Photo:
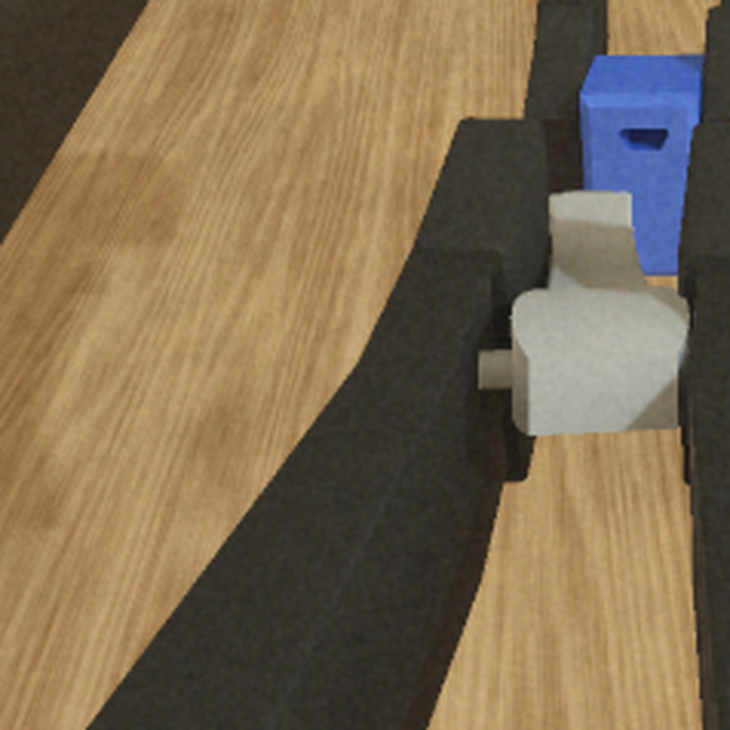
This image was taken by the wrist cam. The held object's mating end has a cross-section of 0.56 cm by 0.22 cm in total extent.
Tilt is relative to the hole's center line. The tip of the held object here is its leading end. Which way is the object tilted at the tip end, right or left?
Left

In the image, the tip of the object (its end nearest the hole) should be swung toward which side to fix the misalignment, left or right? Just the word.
right

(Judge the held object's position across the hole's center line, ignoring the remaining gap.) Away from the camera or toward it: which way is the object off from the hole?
toward

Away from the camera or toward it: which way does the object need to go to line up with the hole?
away

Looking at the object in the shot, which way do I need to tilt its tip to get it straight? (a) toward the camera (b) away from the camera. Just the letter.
a

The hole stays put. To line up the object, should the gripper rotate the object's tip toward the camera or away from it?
Rotate the tip 13° toward the camera.

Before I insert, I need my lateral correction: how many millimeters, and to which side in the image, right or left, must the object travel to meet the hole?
4.2 mm, right
